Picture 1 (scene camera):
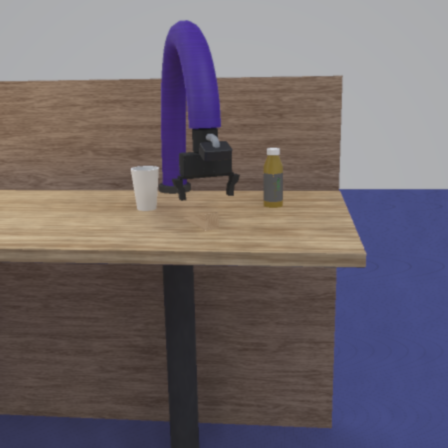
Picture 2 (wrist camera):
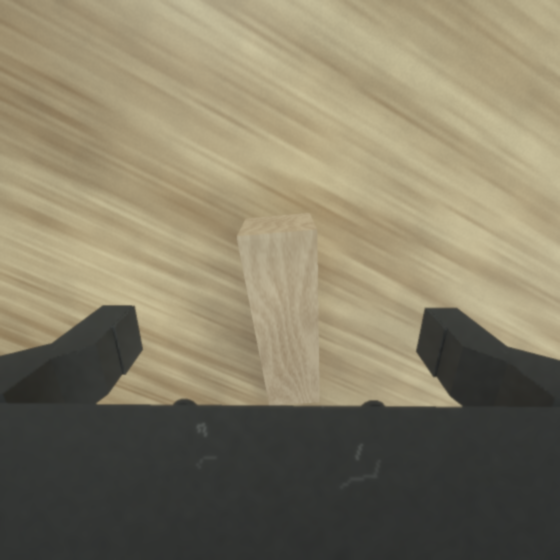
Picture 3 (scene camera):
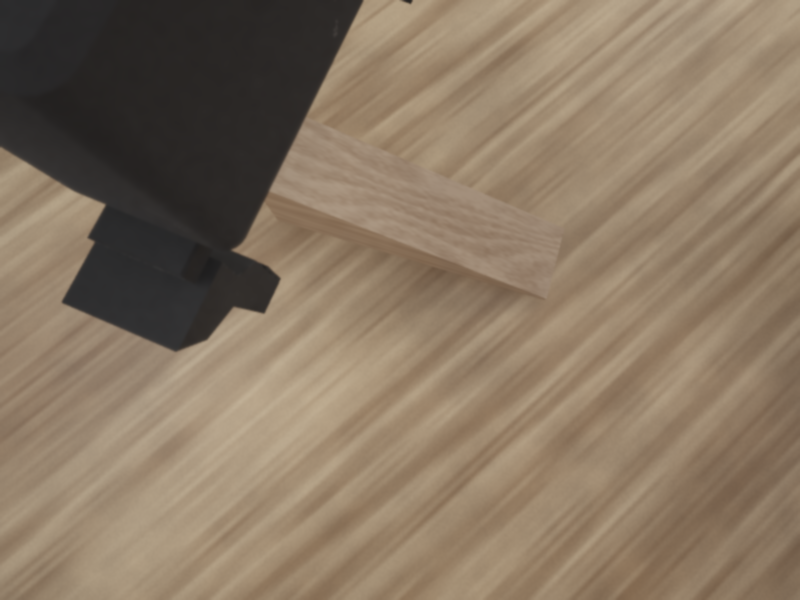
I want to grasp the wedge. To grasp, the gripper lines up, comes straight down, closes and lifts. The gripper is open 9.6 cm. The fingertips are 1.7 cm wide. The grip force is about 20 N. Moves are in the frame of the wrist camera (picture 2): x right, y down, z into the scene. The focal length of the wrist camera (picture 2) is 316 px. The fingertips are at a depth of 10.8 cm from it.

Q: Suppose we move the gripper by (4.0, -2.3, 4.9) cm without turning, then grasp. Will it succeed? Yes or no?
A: No

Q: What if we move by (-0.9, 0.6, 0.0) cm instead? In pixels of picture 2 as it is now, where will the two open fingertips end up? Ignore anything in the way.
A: (113, 344) and (393, 346)

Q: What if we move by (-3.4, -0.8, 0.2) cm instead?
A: (44, 304) and (319, 306)

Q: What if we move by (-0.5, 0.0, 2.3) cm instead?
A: (152, 319) and (383, 321)

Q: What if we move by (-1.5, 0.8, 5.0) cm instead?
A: (153, 329) and (345, 330)

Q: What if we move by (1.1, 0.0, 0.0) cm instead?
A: (171, 328) and (451, 329)
